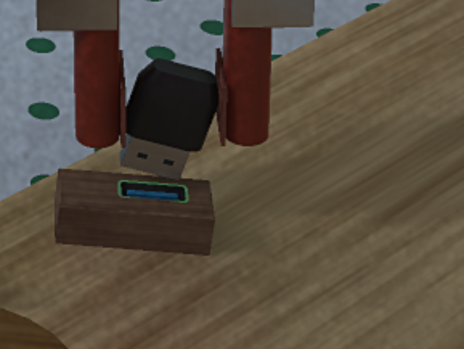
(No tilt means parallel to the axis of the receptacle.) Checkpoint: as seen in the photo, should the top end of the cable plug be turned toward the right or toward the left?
left

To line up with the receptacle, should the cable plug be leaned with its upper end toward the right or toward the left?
Its upper end should be leaned toward the left.

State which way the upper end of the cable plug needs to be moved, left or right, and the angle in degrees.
Left, 11 degrees

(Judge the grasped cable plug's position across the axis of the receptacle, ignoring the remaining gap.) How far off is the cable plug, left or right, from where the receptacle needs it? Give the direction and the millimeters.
2.1 mm left

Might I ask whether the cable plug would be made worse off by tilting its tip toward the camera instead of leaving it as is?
Yes

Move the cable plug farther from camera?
No

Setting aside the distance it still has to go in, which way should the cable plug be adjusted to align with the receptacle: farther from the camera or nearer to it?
Nearer

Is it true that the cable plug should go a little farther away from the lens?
No
